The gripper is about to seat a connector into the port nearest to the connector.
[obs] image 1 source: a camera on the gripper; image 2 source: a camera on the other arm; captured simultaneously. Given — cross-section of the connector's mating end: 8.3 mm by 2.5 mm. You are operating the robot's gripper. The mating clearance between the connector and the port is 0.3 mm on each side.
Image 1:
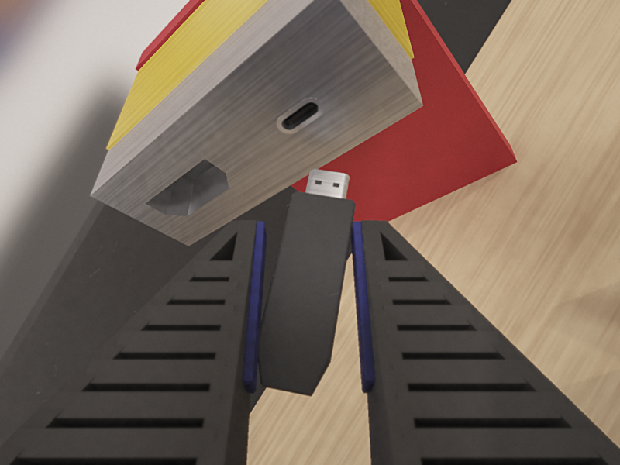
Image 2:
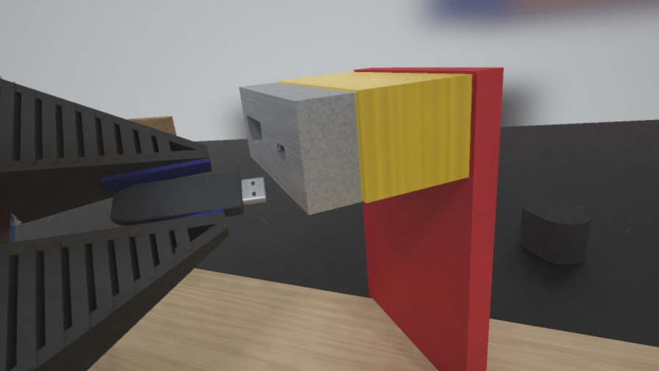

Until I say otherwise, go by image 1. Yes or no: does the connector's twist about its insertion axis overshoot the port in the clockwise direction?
Yes

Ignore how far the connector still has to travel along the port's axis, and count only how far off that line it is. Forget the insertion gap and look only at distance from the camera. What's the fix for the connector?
Move it toward the camera.

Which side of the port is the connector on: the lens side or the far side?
the far side

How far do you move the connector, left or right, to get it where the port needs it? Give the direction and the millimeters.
5.9 mm left

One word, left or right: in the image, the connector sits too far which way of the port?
right

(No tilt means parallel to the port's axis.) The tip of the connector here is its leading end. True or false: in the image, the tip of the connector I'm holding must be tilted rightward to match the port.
False

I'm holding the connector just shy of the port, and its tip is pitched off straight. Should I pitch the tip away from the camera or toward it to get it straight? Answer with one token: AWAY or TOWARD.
AWAY

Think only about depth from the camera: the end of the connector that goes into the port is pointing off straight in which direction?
Toward the camera

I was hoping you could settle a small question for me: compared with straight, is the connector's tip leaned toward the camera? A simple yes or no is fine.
Yes
